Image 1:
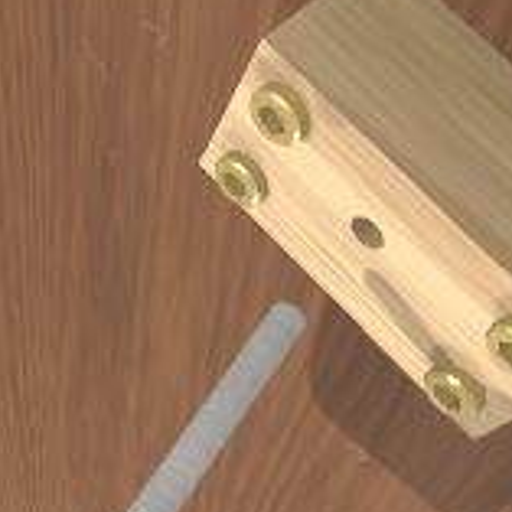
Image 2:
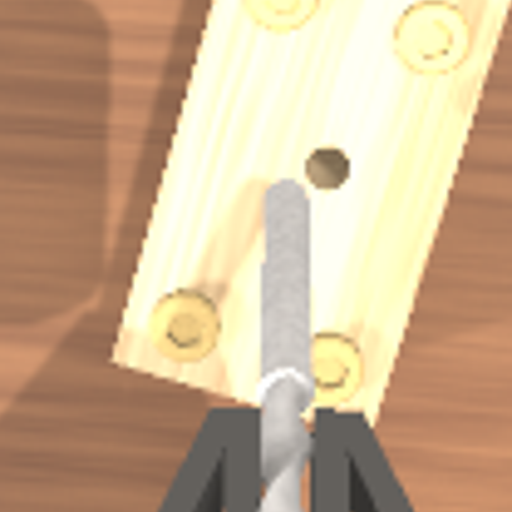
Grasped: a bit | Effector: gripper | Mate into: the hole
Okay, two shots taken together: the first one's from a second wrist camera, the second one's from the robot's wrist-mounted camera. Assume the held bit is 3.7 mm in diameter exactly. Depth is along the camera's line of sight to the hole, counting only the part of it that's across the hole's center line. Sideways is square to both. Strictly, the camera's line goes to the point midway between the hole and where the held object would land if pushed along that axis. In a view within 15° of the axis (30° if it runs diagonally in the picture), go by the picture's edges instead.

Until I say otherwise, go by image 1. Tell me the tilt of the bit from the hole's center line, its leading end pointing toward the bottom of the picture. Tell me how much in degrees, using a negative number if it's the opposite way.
-12
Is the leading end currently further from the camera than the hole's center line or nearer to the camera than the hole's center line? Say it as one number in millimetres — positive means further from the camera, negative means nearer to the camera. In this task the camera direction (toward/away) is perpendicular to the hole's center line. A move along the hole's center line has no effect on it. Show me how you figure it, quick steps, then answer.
Image 1: leading end at (291, 312), hole at (367, 232)
Image 2: leading end at (286, 196), hole at (327, 168)
Let g be the gap along the axis, d the offset away from image 1's camera, and s the offset downward in image 1
s ≈ 1.0 mm
In image 1 it looks 10.5 mm out along the axis: 0.83 g + 0.55 d = 10.5
In image 2 it looks -3.6 mm across the axis (right is positive): -0.9 d - 0.44 s = -3.6
Solving: g = 10.3 mm, d = 3.5 mm
Final answer: 3.5
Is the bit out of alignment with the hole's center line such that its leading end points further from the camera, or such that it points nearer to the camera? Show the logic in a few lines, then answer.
If it were straight, the bit would be seen about 62° from end-on
It's seen about 58° from end-on
Its tail end leans 62 - 58 = 4° nearer to the camera, so its leading end points further from the camera
Final answer: further
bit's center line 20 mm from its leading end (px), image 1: (184, 466)
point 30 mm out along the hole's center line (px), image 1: (151, 421)
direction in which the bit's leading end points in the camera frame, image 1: [0.59, -0.70, 0.40]
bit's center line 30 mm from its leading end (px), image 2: (286, 416)
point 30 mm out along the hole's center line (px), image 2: (338, 276)
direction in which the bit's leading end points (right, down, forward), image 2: [0.07, -0.39, 0.92]
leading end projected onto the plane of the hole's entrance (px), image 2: (286, 165)
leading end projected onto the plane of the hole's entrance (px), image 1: (359, 253)
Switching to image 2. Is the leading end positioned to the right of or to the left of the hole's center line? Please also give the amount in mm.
left, 3.6 mm
